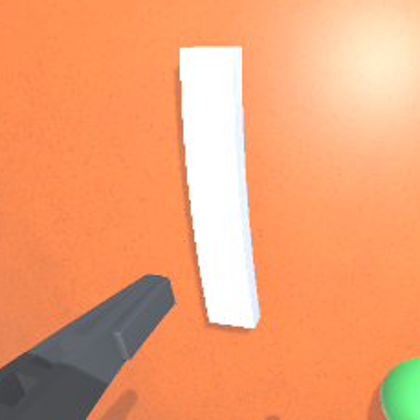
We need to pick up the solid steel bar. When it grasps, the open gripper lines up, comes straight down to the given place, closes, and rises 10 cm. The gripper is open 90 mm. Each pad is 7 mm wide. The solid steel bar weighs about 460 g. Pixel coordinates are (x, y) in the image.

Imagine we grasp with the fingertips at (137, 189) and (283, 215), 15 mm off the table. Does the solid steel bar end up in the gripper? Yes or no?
No
